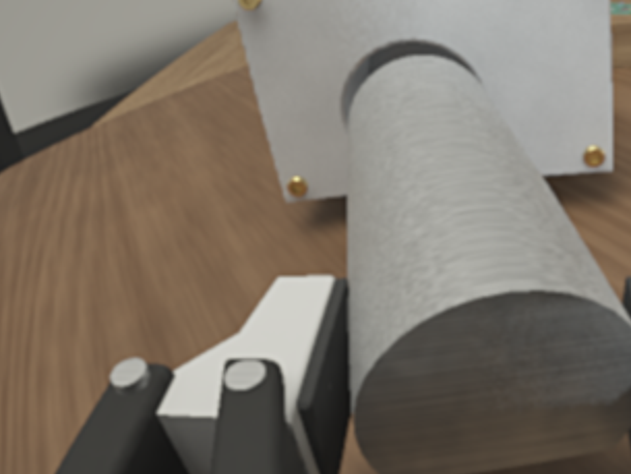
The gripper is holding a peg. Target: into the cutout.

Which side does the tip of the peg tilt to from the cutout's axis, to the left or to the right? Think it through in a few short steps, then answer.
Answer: Tip at (420, 124)
50 mm back along its center line: (449, 223)
If it were straight, that would be at (394, 227)
The difference has a component of 51.8 px to the right
At about 5.8 px/mm, that's 51.8 / 5.8 = 8.9 mm
Its rear end leans asin(8.9 / 50) = 10° that way, so its tip points to the left
Answer: Left
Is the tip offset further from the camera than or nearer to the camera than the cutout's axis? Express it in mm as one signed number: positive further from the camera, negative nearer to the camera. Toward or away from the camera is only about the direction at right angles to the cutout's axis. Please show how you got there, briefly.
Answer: Tip at (420, 124), cutout at (413, 110)
Gap along the axis ≈ 18.6 mm
Pushed straight in, it lands at (427, 100)
Its miss has a component of 12.6 px nearer to the camera
Scale that way ≈ 3.43 px/mm
Offset = 12.6 / 3.43 = 3.7 mm
Answer: -3.7
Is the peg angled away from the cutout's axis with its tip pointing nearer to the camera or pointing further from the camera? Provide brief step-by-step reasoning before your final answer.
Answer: Tip at (420, 124)
50 mm back along its center line: (449, 223)
If it were straight, that would be at (394, 227)
The difference has a component of 15.9 px nearer to the camera
At about 5.02 px/mm, that's 15.9 / 5.02 = 3.2 mm
Its rear end leans asin(3.2 / 50) = 4° that way, so its tip points further from the camera
Answer: Further
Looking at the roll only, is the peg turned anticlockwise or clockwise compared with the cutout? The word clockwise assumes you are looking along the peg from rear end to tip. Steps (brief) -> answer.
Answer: Across its tip, its midline runs from (349, 132) to (491, 118)
Matched to the cutout, that would run from (350, 138) to (490, 112)
So it's rolled about 5° clockwise
Answer: Clockwise
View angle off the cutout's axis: 20°
